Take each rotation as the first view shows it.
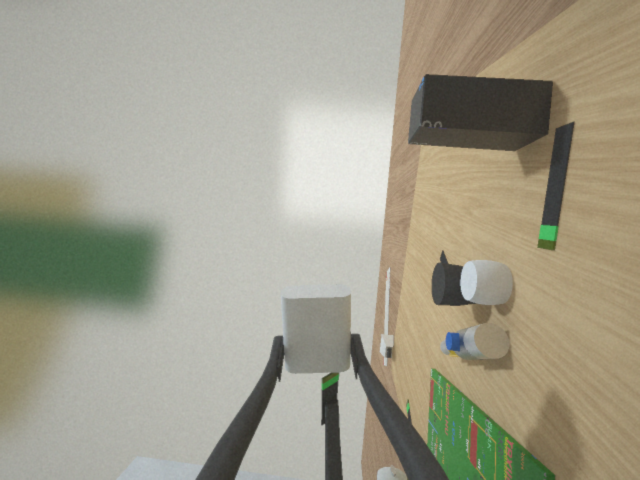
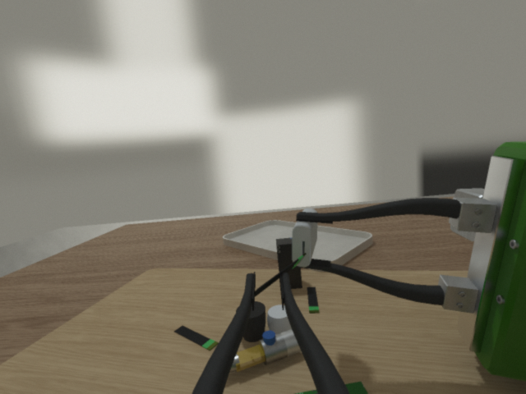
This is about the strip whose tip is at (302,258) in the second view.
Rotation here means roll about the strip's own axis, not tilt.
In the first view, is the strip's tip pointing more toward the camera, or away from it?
Toward

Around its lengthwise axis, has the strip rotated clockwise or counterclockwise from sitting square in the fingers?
Counterclockwise

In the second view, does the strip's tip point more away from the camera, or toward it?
Away

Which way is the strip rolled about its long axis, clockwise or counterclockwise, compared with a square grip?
Counterclockwise
